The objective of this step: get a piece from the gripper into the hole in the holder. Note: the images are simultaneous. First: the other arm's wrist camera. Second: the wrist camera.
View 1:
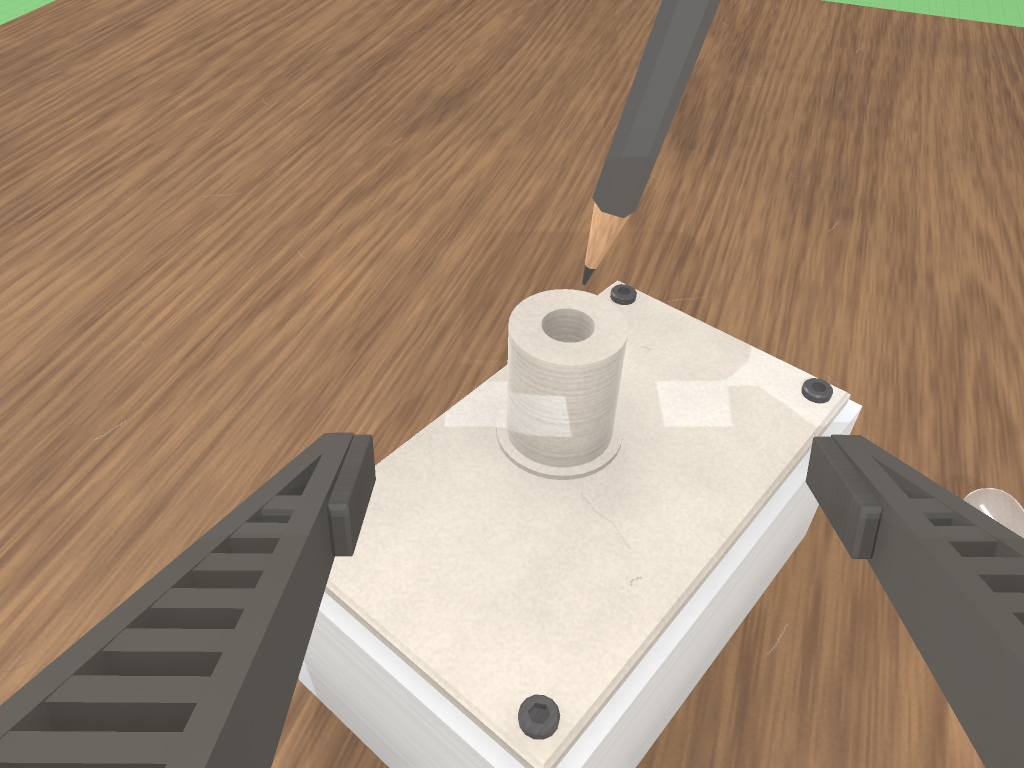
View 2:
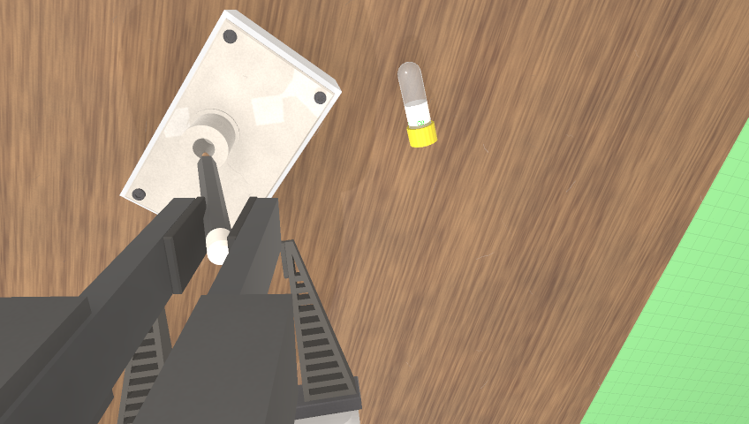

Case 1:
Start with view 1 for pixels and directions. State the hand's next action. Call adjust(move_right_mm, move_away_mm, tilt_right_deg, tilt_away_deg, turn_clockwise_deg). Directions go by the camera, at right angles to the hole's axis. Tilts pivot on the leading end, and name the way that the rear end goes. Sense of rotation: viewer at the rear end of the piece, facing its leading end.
adjust(-2.0, -0.8, -12, 0, 0)
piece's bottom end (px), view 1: (584, 283)
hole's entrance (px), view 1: (568, 325)
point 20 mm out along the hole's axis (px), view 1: (576, 227)
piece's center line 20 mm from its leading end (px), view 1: (622, 182)
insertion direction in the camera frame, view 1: [-0.02, 0.73, 0.69]
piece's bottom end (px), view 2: (204, 152)
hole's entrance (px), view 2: (203, 148)
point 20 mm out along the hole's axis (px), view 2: (194, 162)
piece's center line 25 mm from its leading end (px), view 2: (207, 170)
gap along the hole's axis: 8.7 mm
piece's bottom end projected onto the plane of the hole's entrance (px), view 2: (208, 146)
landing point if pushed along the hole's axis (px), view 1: (580, 323)

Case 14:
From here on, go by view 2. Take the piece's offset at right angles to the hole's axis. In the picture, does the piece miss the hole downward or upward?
It misses upward in the picture.

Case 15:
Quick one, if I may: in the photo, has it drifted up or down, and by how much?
Up, 0.7 mm
